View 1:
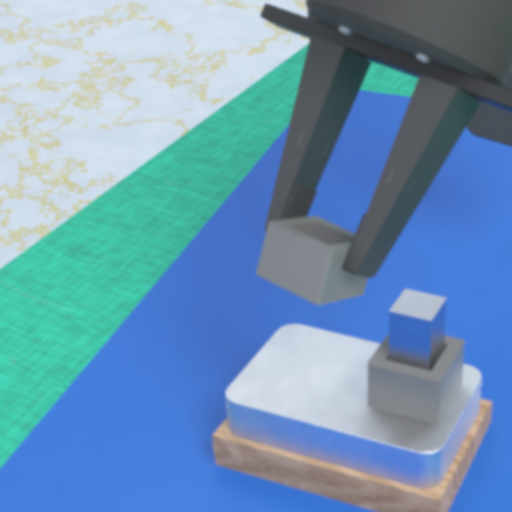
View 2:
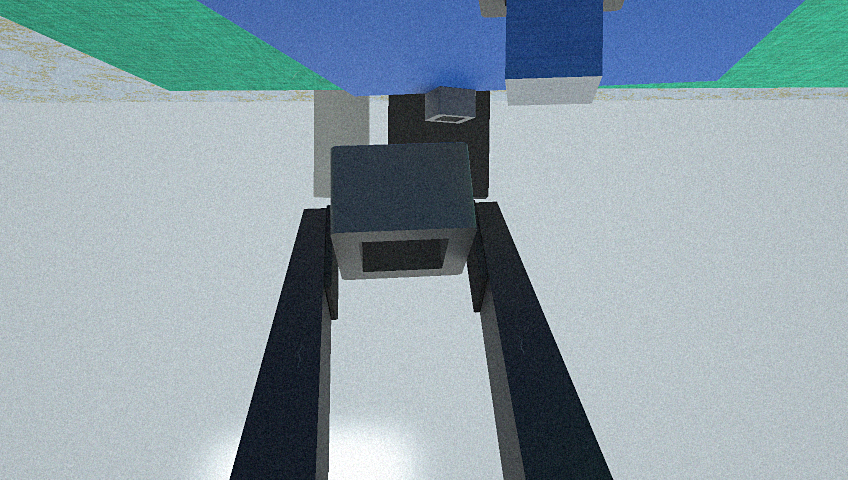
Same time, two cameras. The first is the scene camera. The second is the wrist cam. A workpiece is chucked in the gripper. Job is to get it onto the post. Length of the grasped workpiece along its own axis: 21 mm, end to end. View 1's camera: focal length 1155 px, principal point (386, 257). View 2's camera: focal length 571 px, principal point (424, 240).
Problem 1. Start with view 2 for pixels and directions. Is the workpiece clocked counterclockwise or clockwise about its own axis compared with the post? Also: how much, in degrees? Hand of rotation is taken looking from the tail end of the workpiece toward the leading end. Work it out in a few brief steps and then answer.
Across its leading end, its midline runs from (336, 178) to (460, 174)
Matched to the post, that would run from (339, 185) to (460, 167)
So it's rolled about 13° clockwise
Final answer: Clockwise, 13 degrees
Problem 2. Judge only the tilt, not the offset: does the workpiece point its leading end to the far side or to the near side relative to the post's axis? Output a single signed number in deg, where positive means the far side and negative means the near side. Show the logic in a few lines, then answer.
If it were straight, the workpiece would be seen about 81° from end-on
It's seen about 61° from end-on
Its tail end leans 81 - 61 = 20° to the near side, so its leading end points to the far side
Final answer: +20
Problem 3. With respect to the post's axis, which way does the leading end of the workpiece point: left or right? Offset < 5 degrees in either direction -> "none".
Left
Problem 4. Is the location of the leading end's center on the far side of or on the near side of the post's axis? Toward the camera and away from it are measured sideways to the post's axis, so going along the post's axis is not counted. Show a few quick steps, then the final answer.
View 2: leading end at (398, 176), post at (551, 92)
View 1: leading end at (310, 284), post at (418, 304)
Let g be the gap along the axis, d the offset away from view 2's camera, and s the offset to the right in view 2
s ≈ -32.2 mm
In view 2 it looks 18.3 mm out along the axis: 0.96 g + 0.29 d + 0.04 s = 18.3
In view 1 it looks 6.1 mm out along the axis: 0.84 g - 0.49 d - 0.24 s = 6.1
Solving: g = 12.8 mm, d = 25.2 mm
Final answer: Far side
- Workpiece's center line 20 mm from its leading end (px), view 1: (323, 234)
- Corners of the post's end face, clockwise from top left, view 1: (405, 288), (446, 297), (431, 320), (388, 310)
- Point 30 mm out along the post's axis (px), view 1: (419, 235)
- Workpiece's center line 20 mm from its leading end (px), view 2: (403, 254)
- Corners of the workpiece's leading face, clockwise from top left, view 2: (329, 145), (468, 141), (454, 201), (341, 206)
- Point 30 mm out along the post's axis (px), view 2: (548, 247)
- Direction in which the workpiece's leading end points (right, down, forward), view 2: [-0.07, -0.92, 0.38]
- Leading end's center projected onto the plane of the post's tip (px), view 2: (400, 123)
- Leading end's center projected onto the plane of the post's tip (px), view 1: (310, 313)
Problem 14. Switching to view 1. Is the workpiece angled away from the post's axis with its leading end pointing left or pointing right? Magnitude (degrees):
Left, 15 degrees
